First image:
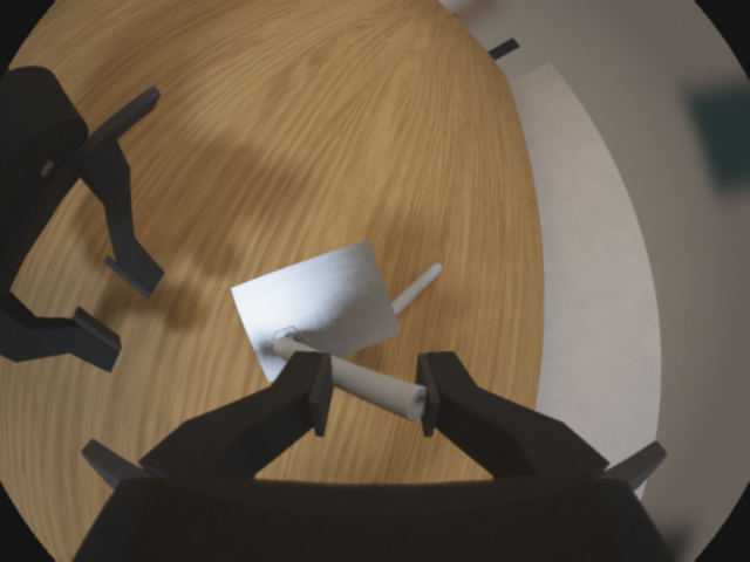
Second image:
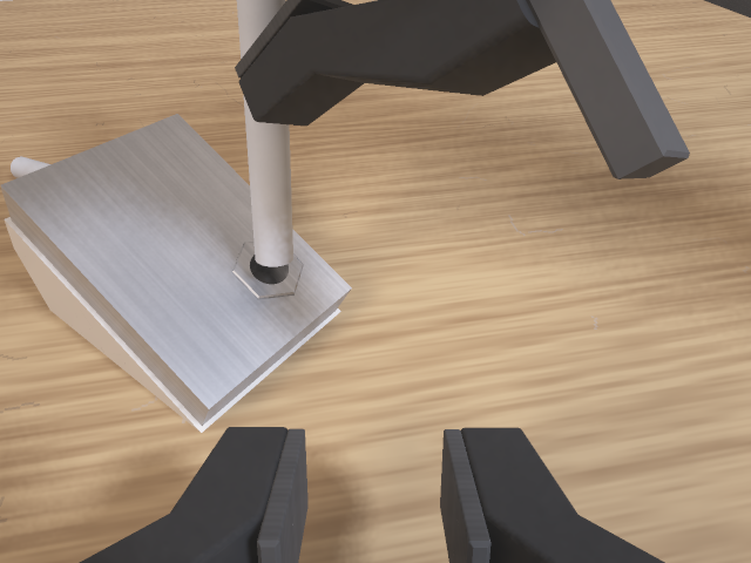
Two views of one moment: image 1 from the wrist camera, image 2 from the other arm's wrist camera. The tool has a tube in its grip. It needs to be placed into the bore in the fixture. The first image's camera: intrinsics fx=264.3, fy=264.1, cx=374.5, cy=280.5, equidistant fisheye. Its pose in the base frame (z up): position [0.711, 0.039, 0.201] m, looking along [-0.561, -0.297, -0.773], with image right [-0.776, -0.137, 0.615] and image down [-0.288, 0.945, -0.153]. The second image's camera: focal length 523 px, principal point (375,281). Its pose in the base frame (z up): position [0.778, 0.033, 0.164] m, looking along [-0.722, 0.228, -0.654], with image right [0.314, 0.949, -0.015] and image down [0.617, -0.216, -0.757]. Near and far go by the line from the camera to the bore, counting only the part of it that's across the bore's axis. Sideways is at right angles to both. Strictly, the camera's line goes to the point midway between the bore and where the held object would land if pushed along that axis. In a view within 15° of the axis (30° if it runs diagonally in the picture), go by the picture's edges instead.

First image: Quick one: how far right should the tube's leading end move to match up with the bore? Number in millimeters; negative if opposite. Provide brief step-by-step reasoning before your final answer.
Tip at (282,346), bore at (289,345)
Gap along the axis ≈ 9.1 mm
Pushed straight in, it lands at (285,342)
Its miss has a component of 5.7 px left
Scale that way ≈ 2.04 px/mm
Offset = 5.7 / 2.04 = 2.8 mm
So: 2.8

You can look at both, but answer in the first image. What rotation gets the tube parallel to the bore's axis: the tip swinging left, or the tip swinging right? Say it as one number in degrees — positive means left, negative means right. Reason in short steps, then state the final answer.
Tip at (282,346)
50 mm back along its center line: (354,379)
If it were straight, that would be at (257,391)
The difference has a component of 84.1 px right
At about 3.44 px/mm, that's 84.1 / 3.44 = 24.4 mm
Its back end leans asin(24.4 / 50) = 29° that way, so its tip points left
So: -29
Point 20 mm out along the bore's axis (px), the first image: (284,357)
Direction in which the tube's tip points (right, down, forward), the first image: [-0.71, -0.01, 0.70]
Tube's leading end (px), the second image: (274,258)
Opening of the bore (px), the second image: (269,267)
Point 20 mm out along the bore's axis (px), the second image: (287,224)
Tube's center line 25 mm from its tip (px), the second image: (269,159)
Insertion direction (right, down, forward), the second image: [-0.37, 0.48, 0.80]
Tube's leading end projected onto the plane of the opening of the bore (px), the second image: (267,275)

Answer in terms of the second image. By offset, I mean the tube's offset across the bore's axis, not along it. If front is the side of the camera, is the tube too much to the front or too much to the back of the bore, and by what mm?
Too much to the front, 2.8 mm.

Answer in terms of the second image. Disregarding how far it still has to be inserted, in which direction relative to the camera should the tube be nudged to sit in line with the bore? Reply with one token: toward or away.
away
